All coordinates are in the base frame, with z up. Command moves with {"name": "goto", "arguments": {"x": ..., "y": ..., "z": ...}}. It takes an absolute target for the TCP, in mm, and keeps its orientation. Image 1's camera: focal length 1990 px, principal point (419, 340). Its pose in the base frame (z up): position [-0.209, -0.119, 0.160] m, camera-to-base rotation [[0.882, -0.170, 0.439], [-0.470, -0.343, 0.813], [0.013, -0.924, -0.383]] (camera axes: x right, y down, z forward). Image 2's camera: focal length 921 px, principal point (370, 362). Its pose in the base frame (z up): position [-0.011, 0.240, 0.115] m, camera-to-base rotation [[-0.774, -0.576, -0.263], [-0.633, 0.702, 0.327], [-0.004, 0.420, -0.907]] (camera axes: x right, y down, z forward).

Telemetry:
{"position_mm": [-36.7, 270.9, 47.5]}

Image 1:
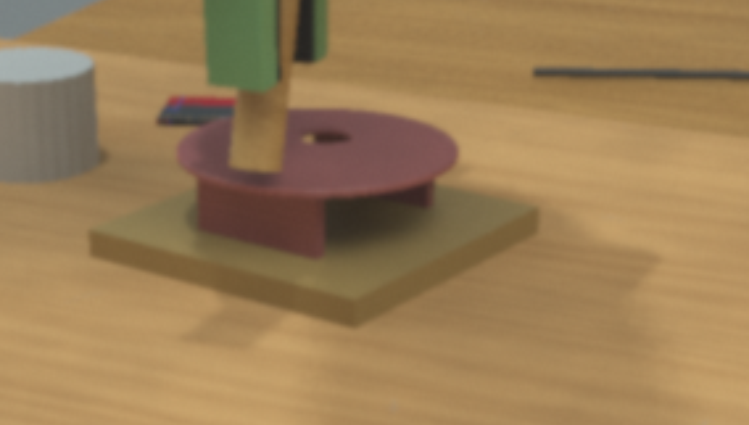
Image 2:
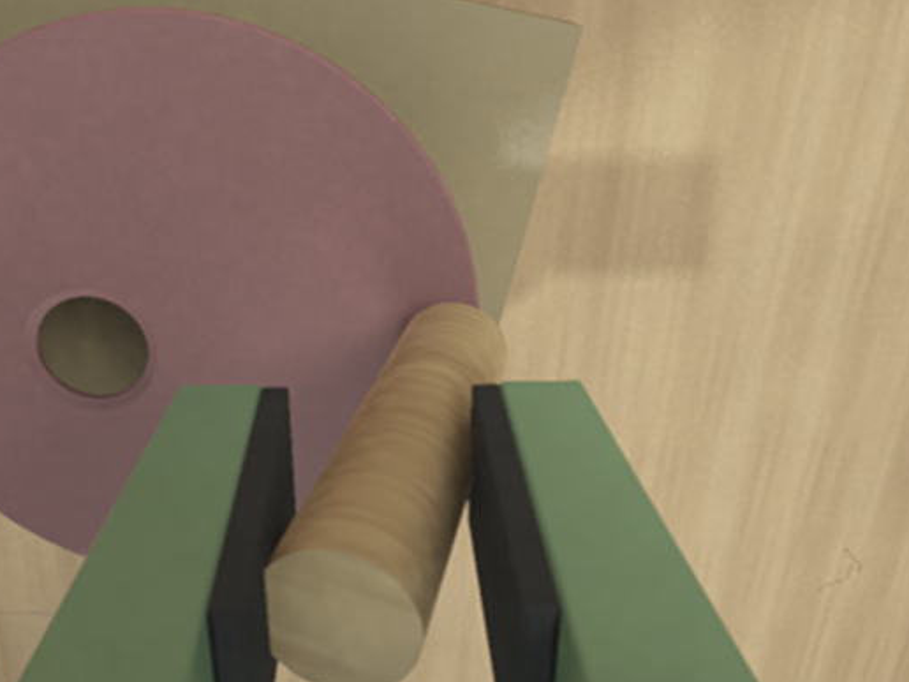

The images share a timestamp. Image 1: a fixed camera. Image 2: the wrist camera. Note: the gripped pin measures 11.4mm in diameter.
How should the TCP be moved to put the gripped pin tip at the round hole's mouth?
{"name": "goto", "arguments": {"x": -7.1, "y": 296.6, "z": 44.5}}
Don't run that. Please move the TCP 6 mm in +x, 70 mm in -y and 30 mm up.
{"name": "goto", "arguments": {"x": -30.7, "y": 200.9, "z": 77.5}}
